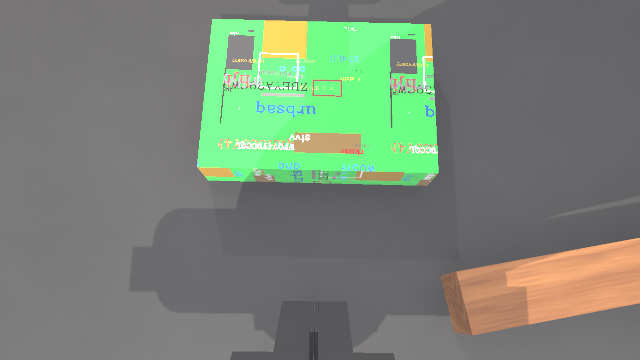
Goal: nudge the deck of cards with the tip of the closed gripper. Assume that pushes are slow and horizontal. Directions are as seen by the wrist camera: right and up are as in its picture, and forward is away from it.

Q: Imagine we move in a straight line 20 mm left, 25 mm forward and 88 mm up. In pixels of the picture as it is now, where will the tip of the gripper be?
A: (266, 98)

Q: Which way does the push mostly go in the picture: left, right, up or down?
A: up

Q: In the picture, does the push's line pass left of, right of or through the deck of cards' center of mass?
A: Left of it

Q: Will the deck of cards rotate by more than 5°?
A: Yes.

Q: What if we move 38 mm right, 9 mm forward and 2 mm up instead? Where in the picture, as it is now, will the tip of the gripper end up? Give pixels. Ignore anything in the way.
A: (412, 312)
